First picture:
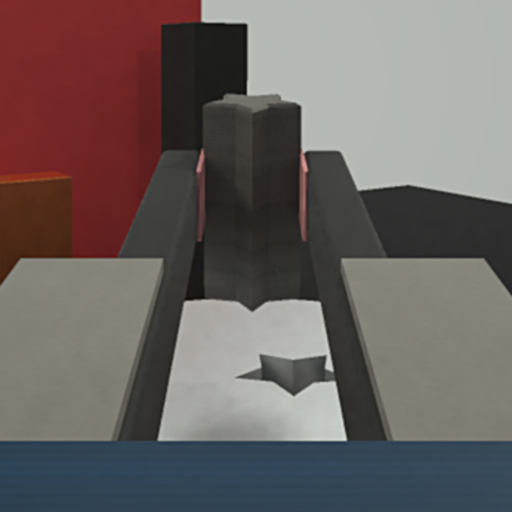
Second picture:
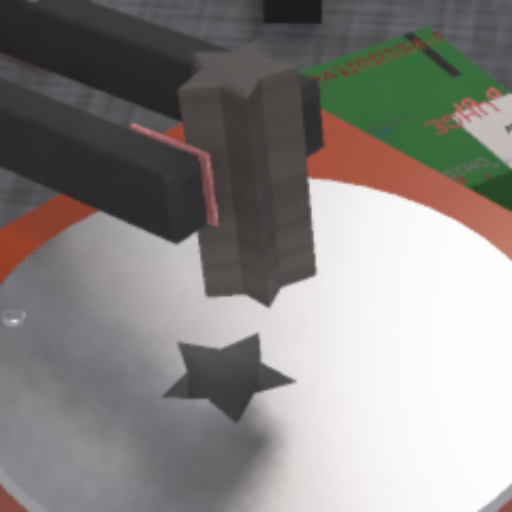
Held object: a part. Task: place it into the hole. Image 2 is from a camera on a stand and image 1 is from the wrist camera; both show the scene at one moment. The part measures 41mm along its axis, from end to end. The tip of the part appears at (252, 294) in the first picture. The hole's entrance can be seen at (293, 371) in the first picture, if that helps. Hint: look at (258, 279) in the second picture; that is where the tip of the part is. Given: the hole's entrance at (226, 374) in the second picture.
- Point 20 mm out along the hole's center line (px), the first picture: (293, 276)
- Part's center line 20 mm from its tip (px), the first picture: (252, 201)
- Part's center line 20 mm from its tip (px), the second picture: (247, 179)
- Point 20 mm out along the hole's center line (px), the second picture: (224, 287)
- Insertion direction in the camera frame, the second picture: [0.06, 0.69, 0.72]
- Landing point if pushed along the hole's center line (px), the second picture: (258, 350)
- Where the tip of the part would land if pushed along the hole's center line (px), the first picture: (251, 371)
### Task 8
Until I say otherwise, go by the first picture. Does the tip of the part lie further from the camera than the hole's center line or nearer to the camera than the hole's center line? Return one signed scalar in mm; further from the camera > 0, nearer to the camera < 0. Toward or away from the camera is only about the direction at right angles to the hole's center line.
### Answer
-0.4
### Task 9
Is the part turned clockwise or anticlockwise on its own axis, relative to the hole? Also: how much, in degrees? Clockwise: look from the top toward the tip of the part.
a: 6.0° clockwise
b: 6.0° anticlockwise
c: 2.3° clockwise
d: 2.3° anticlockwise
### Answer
d
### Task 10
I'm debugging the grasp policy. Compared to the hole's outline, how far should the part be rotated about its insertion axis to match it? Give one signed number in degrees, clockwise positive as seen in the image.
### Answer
2.3°
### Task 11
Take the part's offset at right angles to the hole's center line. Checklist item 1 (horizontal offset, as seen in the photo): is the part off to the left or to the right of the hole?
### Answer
Left
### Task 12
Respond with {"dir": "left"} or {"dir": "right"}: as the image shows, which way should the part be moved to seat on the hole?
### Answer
{"dir": "right"}
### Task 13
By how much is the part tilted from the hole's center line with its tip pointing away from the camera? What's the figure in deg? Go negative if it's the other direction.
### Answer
7.2
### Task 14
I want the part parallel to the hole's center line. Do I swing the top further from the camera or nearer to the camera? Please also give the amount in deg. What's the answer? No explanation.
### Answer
7.2° further
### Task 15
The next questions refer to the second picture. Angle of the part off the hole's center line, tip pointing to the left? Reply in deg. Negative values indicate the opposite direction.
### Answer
-5.0
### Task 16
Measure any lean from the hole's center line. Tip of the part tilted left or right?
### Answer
Right
